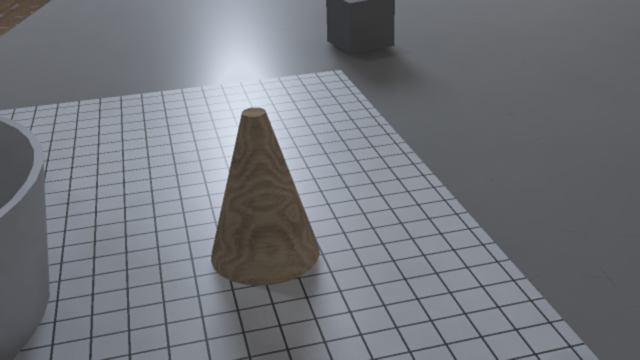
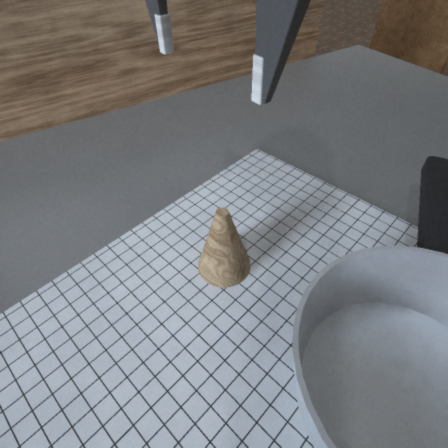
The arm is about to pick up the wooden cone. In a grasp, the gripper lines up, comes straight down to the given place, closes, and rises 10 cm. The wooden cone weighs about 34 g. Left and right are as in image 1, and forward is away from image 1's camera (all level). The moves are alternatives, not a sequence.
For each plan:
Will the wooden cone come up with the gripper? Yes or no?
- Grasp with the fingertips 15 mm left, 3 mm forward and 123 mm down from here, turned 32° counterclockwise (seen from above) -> Yes
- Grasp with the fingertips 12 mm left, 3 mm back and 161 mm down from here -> Yes
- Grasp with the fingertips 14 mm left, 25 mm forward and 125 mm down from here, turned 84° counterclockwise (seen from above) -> Yes
